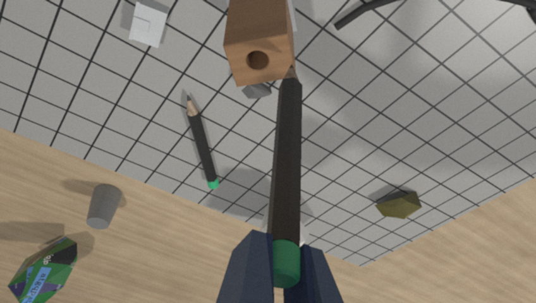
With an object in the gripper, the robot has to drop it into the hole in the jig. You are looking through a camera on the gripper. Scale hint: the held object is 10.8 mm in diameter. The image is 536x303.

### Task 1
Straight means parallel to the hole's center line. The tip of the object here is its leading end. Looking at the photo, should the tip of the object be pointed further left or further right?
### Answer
It should be pointed further left.
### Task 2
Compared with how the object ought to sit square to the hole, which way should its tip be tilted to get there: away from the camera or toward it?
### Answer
Toward it
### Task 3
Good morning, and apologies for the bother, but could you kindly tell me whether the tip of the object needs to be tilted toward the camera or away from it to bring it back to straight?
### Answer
Toward
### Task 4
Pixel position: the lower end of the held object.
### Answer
[291, 65]
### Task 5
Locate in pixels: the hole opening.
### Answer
[257, 61]
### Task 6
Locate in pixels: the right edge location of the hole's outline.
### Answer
[268, 60]
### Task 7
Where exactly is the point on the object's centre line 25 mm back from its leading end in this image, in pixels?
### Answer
[290, 97]
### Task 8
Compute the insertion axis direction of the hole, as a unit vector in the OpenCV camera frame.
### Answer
[0.00, -0.73, 0.68]
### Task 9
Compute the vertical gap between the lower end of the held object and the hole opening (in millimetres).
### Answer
6.9 mm
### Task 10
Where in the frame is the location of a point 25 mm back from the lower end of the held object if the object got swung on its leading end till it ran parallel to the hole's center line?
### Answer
[293, 99]
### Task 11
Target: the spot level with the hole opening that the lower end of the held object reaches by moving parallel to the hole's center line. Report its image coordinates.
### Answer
[291, 57]
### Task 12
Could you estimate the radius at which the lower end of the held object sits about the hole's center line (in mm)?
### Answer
16.9 mm
